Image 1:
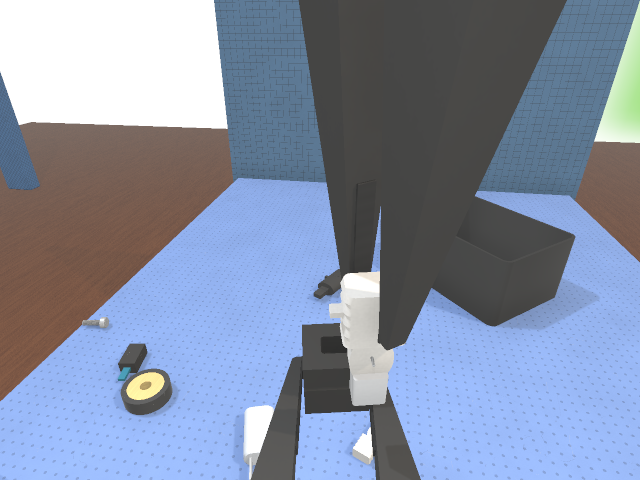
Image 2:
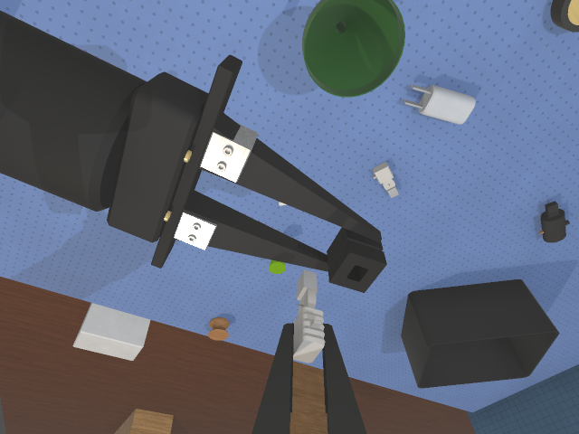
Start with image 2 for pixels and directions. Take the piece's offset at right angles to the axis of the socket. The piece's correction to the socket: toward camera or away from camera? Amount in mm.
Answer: Away from camera, 5.6 mm.

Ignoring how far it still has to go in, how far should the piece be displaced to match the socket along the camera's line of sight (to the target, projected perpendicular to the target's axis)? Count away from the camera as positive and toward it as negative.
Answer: +5.6 mm

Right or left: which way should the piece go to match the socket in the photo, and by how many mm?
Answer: Right, 23.3 mm

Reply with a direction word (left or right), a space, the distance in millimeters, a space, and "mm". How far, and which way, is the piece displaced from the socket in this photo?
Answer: left 23.3 mm

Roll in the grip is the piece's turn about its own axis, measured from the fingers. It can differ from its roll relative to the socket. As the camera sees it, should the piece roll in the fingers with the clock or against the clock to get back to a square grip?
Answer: against the clock

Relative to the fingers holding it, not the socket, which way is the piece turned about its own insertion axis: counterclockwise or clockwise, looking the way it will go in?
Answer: Clockwise

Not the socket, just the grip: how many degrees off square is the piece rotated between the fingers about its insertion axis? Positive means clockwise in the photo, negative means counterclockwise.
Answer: 22°
